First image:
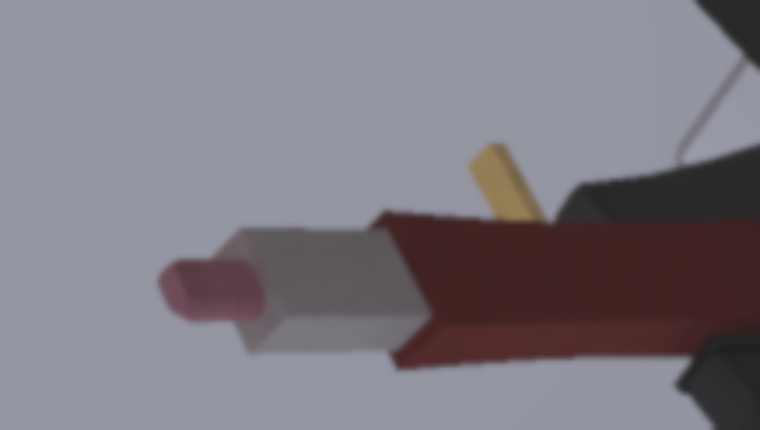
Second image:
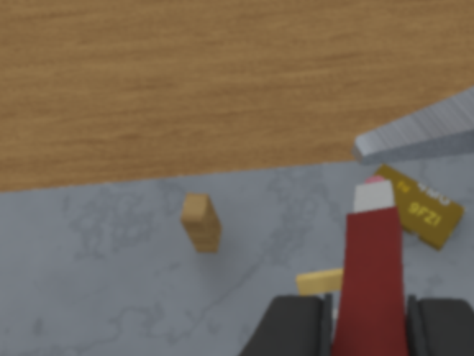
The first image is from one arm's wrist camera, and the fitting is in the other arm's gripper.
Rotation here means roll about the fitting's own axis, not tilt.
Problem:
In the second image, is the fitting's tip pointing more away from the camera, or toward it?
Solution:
Away
